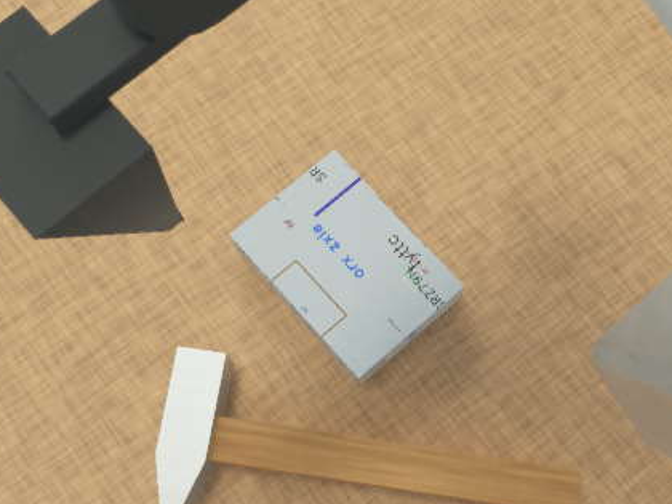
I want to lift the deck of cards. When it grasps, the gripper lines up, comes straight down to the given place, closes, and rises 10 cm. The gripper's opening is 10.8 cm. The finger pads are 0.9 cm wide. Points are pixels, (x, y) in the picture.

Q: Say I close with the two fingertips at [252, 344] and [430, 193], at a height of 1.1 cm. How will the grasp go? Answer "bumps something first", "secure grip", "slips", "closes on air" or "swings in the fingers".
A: secure grip
